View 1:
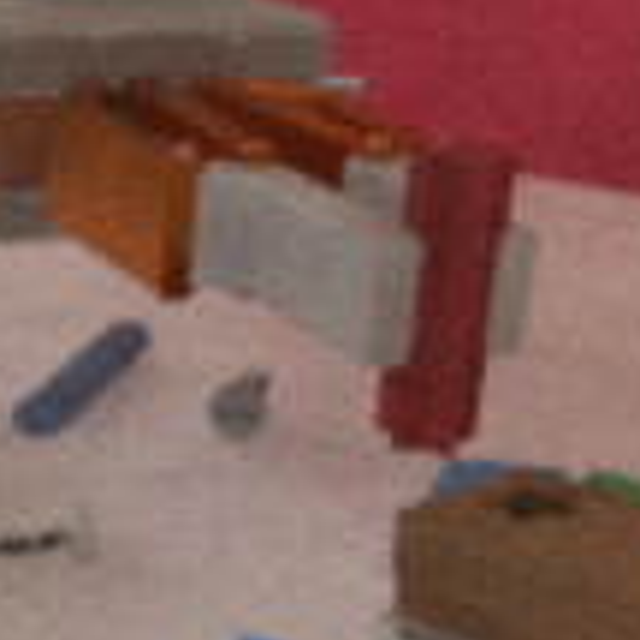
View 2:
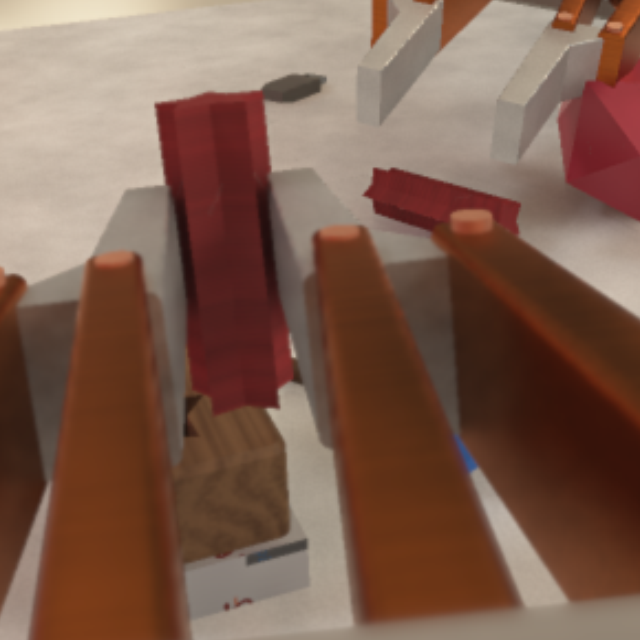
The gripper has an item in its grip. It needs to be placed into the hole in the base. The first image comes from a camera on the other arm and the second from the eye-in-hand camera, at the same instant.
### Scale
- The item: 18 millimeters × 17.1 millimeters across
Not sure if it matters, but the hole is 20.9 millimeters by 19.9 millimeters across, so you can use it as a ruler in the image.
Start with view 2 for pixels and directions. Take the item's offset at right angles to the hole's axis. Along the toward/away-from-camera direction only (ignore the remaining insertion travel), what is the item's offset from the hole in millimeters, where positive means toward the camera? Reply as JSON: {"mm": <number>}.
{"mm": 11.8}

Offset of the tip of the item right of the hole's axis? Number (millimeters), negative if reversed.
16.4

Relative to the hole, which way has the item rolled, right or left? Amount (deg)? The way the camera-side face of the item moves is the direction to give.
left, 14 deg

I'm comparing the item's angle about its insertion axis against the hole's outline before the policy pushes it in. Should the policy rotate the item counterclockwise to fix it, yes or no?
Yes.

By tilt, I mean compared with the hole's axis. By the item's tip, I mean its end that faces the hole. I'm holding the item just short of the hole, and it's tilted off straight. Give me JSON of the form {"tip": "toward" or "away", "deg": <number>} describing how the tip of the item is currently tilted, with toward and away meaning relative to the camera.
{"tip": "toward", "deg": 9}

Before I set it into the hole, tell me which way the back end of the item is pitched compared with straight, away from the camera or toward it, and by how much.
Away from the camera by 9°
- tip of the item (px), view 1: [423, 439]
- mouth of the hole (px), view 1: [536, 504]
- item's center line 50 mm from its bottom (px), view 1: [463, 159]
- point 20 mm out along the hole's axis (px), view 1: [540, 395]
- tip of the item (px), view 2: [244, 391]
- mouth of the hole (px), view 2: [155, 417]
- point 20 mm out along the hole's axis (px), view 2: [144, 325]
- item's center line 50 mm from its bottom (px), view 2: [209, 108]
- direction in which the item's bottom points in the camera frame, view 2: [0.12, 0.97, 0.20]
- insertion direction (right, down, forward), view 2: [0.08, 0.94, 0.34]
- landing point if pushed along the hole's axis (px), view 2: [248, 447]
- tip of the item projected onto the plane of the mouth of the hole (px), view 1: [422, 503]

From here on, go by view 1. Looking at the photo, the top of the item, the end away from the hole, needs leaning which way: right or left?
left

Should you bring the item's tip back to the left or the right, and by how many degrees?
The right, 7°
